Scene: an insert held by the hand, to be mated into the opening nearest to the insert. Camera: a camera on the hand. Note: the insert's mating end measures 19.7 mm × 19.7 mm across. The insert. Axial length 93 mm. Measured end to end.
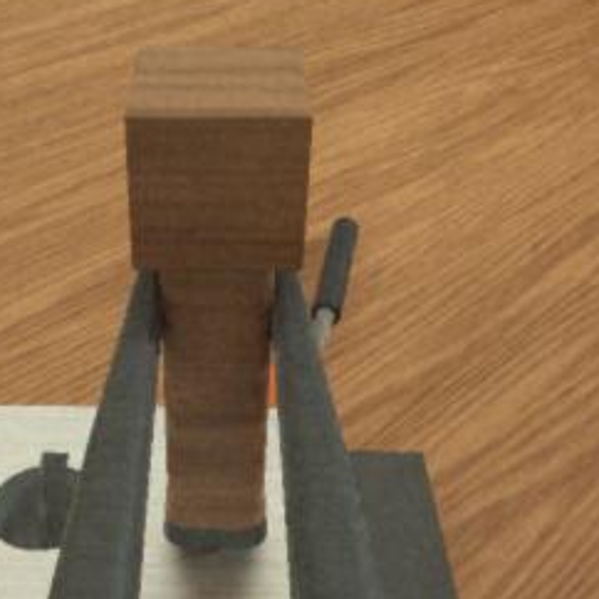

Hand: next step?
It's lined up and straight, so guide it straight in.
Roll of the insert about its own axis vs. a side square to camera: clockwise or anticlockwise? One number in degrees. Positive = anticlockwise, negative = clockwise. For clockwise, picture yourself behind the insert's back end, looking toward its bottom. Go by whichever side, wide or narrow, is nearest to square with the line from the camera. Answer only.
0
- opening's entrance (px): (215, 508)
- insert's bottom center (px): (215, 492)
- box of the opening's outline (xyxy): [162, 470, 268, 548]
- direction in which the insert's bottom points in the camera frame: [0.01, 0.83, 0.56]
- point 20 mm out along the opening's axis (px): (215, 439)
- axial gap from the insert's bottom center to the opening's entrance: 5.5 mm
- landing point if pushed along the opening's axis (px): (215, 510)
